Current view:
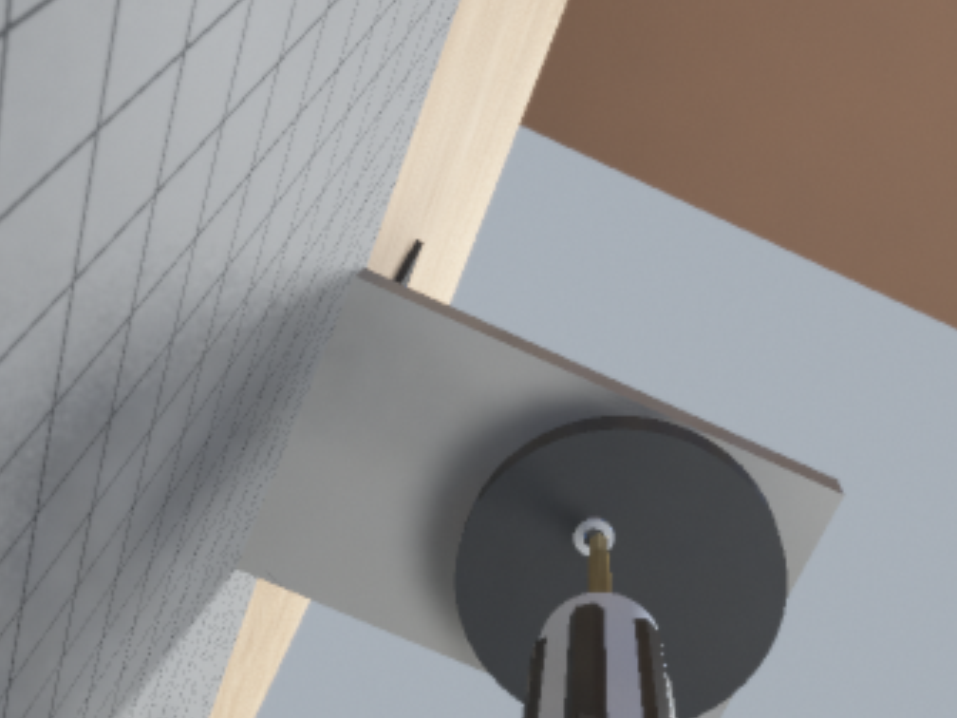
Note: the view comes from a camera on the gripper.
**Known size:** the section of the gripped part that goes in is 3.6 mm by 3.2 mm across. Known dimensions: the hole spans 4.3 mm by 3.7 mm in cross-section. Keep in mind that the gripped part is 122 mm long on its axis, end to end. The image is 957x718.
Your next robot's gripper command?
Swing the gripped part's tail end 7 degrees away from the viewer, pivoting on its leading end. Move the gripped part 1 mm to the left. Then push it straight in.
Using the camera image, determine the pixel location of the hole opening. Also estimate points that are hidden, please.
(593, 538)
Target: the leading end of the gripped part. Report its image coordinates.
(599, 542)
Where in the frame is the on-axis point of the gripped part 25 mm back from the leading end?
(599, 586)
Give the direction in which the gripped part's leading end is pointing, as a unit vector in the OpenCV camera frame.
[0.00, -0.19, 0.98]
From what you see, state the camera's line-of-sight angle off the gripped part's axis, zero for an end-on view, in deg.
17 degrees
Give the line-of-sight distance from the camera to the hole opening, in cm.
23.5 cm
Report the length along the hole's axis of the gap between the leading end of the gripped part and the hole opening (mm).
2 mm
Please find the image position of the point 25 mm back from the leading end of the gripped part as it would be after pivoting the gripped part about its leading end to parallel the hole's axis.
(596, 603)
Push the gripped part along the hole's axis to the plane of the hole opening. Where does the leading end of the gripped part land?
(599, 537)
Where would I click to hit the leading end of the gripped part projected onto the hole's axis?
(593, 542)
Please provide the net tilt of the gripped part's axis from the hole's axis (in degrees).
7 degrees
